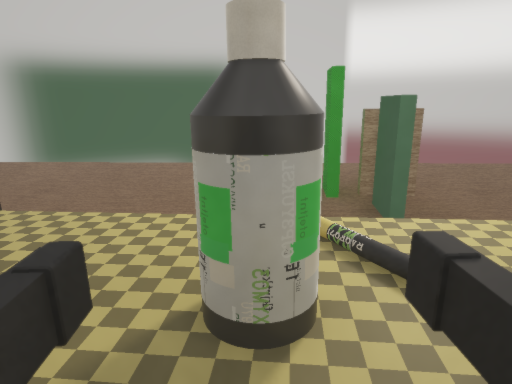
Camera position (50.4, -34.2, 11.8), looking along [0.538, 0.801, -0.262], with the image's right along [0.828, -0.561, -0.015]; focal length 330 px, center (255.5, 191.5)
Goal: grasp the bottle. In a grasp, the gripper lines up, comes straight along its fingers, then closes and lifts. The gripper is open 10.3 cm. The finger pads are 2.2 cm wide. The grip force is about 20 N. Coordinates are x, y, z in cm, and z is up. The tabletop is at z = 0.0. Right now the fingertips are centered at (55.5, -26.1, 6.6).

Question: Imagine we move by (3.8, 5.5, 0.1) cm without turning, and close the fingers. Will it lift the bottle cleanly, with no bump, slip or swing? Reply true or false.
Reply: true

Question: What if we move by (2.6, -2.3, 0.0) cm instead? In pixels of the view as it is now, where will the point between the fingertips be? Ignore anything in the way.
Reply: (362, 276)

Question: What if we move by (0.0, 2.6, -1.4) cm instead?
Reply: (215, 277)
